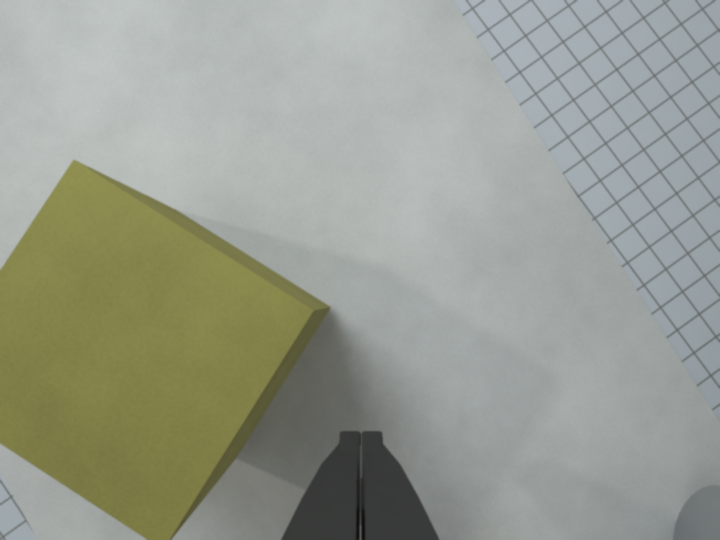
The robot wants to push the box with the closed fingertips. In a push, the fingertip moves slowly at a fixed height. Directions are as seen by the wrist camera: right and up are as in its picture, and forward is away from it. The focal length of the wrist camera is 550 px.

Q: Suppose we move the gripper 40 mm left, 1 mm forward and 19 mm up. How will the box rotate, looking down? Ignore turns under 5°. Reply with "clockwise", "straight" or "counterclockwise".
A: straight

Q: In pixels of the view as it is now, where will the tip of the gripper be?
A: (230, 381)

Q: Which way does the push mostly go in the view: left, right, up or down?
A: left
